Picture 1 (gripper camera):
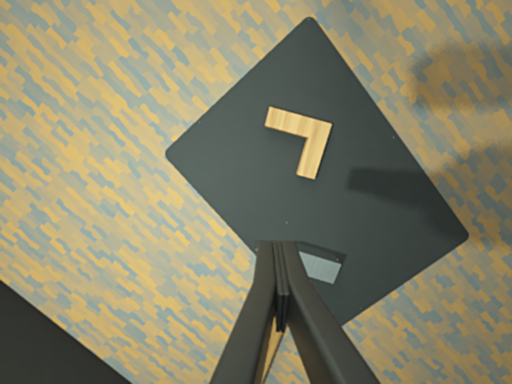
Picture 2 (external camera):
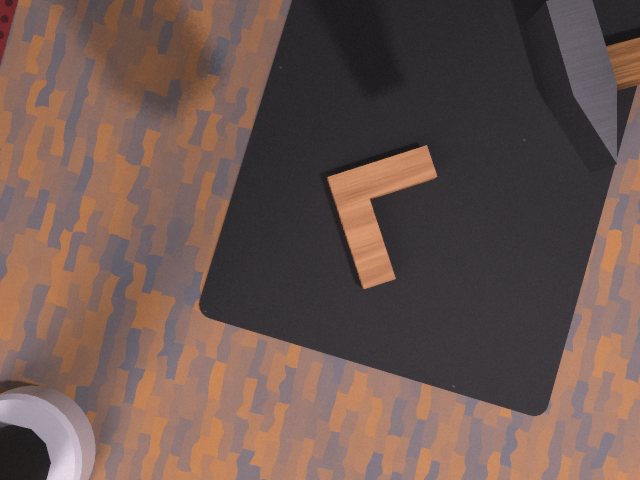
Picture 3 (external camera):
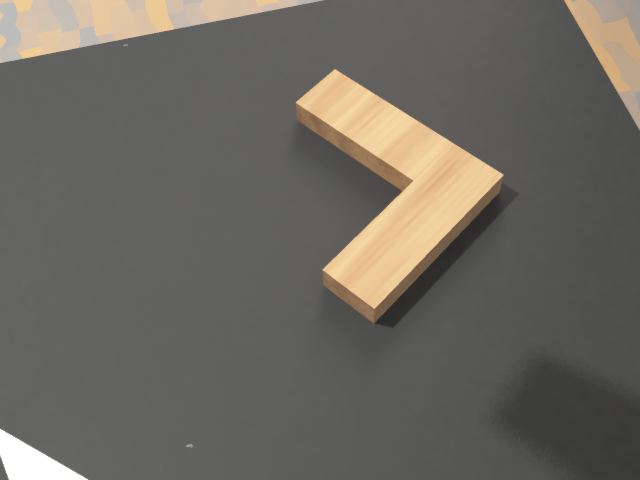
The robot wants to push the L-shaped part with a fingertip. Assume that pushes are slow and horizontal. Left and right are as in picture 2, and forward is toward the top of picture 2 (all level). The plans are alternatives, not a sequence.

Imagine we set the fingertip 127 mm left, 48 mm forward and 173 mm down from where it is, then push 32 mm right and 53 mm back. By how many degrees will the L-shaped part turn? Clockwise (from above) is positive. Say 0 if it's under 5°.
-15

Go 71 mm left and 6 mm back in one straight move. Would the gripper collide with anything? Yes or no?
No

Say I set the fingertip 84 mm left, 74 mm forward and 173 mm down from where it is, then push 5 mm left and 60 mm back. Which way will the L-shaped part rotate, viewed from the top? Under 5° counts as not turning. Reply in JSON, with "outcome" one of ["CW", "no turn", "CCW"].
{"outcome": "no turn"}

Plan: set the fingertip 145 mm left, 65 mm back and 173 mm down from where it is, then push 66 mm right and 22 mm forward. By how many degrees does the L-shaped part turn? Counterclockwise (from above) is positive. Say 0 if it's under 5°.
31

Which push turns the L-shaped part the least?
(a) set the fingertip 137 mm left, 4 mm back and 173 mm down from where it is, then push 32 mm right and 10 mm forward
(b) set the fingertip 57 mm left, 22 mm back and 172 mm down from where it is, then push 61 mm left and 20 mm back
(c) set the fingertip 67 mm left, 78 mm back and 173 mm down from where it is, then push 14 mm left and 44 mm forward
(c)

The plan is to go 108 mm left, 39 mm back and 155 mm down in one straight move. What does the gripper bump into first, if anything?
Nothing

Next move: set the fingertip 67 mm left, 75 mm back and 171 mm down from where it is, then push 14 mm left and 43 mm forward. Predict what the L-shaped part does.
It slides along with almost no turn.

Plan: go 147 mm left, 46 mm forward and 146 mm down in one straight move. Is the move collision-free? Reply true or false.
true

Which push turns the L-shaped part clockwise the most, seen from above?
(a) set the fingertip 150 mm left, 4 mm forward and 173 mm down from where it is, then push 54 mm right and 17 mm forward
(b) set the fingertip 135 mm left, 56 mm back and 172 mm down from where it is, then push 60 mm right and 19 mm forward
(a)
